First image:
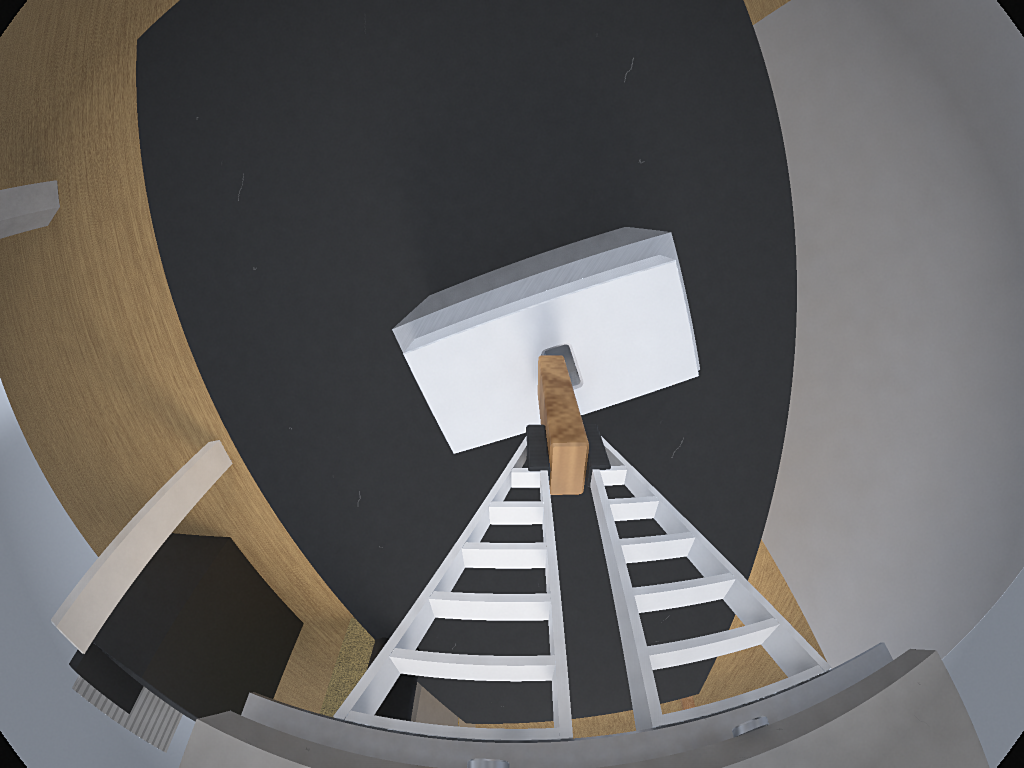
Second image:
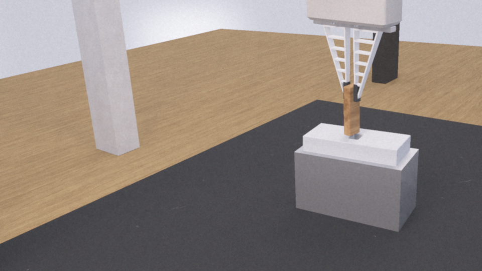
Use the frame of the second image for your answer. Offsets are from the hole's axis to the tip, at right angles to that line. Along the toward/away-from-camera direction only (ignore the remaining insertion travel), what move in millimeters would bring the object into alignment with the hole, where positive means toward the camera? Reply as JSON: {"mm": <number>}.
{"mm": 2}
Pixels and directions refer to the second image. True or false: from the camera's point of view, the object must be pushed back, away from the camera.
False
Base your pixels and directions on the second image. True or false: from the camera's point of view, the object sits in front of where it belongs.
False
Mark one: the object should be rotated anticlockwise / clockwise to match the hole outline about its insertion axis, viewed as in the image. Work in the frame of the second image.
anticlockwise
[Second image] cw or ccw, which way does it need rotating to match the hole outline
ccw
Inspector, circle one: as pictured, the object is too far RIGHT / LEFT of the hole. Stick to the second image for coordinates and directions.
Left
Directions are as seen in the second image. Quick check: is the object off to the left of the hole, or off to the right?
It's off to the left.
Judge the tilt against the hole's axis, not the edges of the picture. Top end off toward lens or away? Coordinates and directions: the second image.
toward
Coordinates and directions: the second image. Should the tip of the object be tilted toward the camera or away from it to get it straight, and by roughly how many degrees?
Toward the camera, 2°
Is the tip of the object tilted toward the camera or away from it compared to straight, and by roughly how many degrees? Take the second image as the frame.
Away from the camera, 2°
